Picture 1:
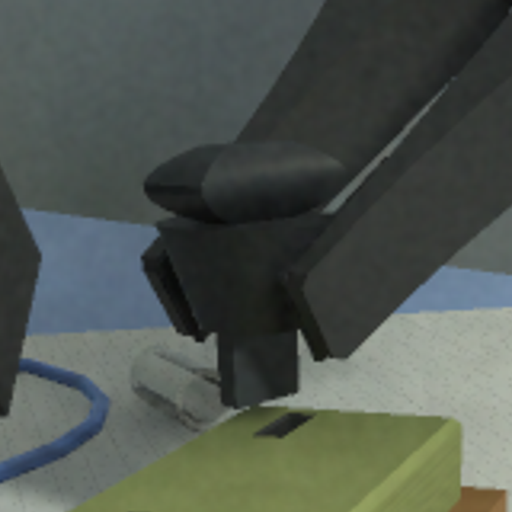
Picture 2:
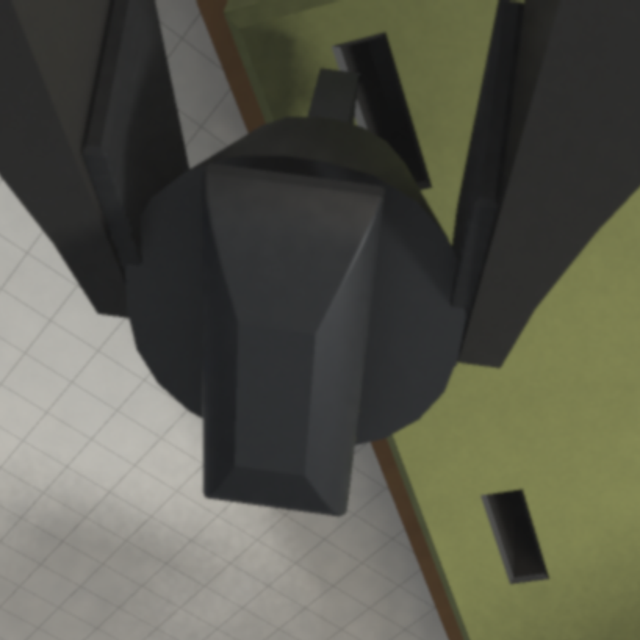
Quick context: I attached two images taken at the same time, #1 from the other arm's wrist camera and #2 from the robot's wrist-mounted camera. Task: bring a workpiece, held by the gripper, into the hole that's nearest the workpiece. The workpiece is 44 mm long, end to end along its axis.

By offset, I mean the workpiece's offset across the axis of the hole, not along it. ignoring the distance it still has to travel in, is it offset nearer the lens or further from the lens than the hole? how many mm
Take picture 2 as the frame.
further from the lens, 1.4 mm
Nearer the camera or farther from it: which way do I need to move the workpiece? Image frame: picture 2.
Nearer the camera.
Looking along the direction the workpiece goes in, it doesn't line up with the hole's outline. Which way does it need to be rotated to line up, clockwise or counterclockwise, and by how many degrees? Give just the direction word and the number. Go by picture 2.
counterclockwise 23
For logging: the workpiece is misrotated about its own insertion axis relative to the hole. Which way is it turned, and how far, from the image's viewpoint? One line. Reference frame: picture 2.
clockwise 23 degrees
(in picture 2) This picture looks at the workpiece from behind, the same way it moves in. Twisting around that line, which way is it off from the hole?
Clockwise.
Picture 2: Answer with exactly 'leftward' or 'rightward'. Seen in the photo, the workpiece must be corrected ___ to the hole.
rightward
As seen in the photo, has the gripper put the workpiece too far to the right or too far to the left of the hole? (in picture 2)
It has put it too far to the left.
